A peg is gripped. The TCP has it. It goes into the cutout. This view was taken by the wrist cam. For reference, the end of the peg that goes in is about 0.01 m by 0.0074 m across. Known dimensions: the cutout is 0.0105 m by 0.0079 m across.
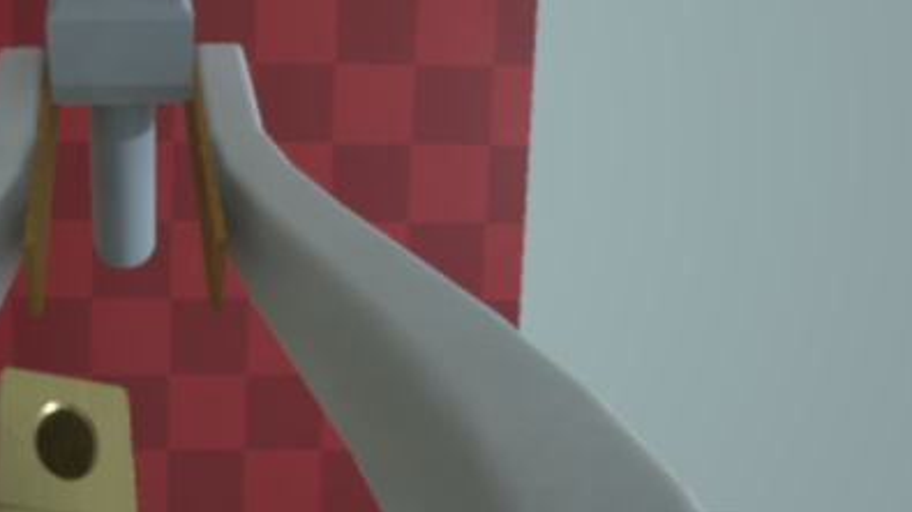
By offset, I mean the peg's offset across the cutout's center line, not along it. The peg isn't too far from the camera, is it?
Yes, it is.
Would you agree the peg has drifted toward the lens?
No
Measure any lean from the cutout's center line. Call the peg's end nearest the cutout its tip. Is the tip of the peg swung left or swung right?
It's swung right.
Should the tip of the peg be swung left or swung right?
It should be swung left.
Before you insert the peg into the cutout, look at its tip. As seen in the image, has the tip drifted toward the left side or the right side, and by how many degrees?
The right side, 19 degrees
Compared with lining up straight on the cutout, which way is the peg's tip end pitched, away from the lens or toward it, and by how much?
Away from the lens, 6°
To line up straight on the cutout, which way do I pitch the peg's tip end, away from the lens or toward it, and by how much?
Toward the lens, 6°
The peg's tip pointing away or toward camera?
away
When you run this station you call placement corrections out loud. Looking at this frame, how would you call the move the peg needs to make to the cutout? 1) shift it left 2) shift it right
2
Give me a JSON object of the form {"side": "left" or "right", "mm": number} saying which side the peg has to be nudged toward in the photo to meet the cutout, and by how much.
{"side": "right", "mm": 4.2}
